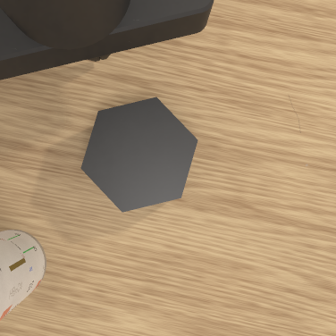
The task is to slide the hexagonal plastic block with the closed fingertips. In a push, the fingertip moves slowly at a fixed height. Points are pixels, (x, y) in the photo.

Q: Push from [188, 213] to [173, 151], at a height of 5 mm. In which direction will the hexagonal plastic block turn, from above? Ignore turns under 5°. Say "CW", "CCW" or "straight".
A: CCW

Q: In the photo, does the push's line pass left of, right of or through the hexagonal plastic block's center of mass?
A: Right of it

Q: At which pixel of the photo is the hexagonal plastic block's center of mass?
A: [140, 156]

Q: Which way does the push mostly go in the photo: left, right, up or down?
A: up
